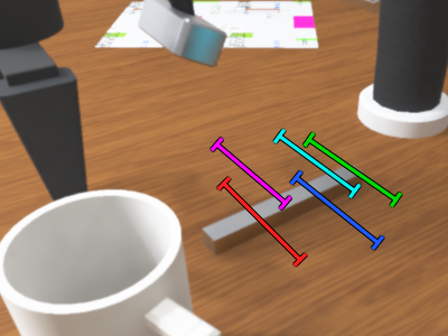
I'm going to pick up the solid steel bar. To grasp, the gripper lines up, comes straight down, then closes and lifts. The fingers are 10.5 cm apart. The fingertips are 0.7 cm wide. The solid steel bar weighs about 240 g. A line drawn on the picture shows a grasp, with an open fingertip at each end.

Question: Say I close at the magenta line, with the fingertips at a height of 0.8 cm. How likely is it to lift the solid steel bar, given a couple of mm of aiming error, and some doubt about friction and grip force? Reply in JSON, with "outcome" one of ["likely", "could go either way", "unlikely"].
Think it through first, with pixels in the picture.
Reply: Open fingertips: (216, 144) and (285, 202)
Way in: a finger hits the solid steel bar at (282, 199).
Answer: {"outcome": "unlikely"}
